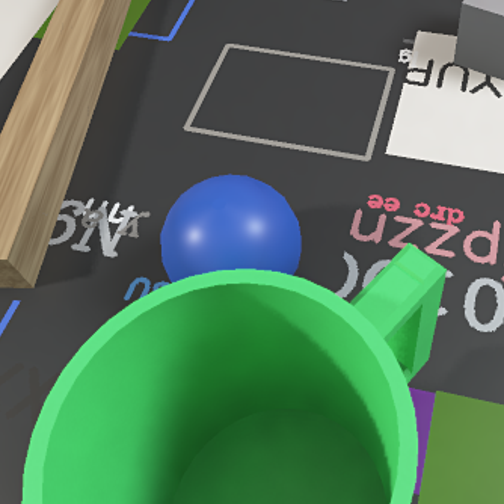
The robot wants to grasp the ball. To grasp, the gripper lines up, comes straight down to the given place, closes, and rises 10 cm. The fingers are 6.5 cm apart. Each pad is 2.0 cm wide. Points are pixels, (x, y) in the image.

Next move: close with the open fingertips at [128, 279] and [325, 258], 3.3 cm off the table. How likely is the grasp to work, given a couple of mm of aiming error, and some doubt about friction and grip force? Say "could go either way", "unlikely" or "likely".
could go either way
